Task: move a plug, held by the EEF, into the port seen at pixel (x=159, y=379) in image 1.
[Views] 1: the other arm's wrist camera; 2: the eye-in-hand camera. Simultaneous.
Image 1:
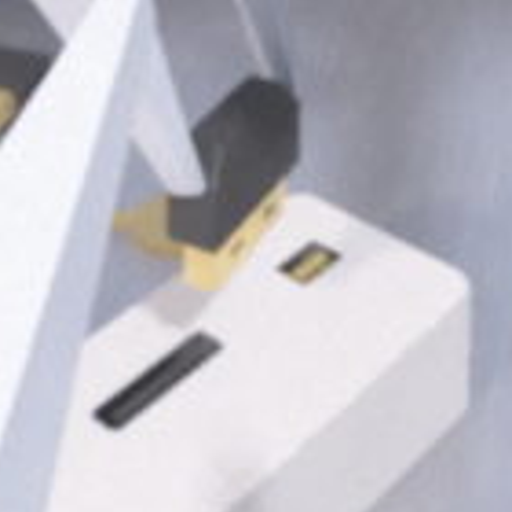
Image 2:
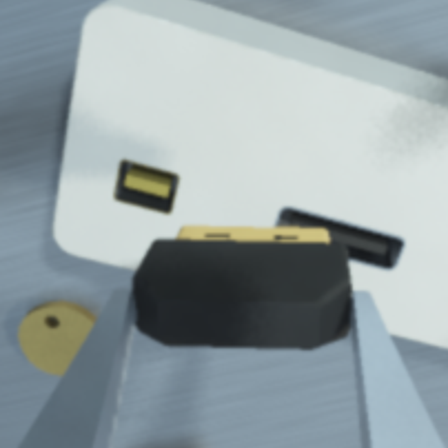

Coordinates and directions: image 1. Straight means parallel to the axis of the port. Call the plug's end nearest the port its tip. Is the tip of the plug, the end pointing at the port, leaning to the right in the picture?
No

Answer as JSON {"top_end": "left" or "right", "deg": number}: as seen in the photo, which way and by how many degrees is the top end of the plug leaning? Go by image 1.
{"top_end": "right", "deg": 5}

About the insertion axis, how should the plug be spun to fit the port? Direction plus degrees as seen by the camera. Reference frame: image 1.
CW 16°

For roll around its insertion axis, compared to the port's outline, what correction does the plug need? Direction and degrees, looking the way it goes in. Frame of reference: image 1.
Clockwise 16°

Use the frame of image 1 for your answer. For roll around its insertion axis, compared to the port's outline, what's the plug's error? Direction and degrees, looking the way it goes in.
Counterclockwise 16°

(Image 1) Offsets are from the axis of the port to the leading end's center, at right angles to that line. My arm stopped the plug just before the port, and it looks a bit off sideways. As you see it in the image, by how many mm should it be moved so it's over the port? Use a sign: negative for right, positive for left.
+17.0 mm

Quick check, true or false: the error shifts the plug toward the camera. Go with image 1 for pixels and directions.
False
